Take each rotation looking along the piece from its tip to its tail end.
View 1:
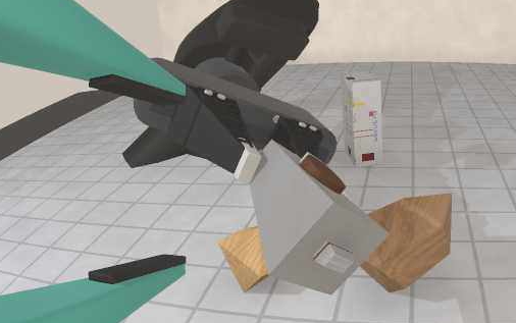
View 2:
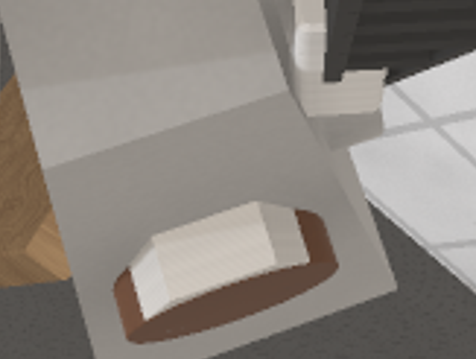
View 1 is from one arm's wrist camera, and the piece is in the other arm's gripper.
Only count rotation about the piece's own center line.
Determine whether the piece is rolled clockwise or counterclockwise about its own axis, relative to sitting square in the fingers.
clockwise

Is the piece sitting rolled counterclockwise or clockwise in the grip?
clockwise
